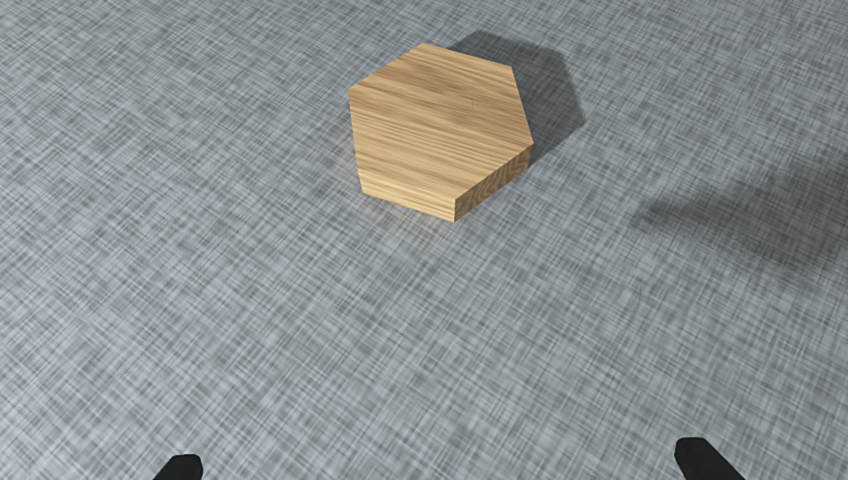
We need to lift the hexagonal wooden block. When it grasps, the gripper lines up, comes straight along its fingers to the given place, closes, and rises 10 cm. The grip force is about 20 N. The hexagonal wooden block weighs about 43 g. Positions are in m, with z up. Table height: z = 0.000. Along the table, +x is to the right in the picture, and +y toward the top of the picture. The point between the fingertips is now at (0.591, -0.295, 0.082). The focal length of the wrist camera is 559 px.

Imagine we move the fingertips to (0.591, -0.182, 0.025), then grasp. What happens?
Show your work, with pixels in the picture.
Open fingertips: (315, 149) and (556, 140)
Their height above the table: 0.025 m
Way in: clear.
Between the pads: nothing. They close 0.006 m to the side of it.
Answer: The fingers miss it, and close on air.

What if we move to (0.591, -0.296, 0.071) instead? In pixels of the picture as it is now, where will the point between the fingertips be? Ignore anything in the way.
(437, 466)
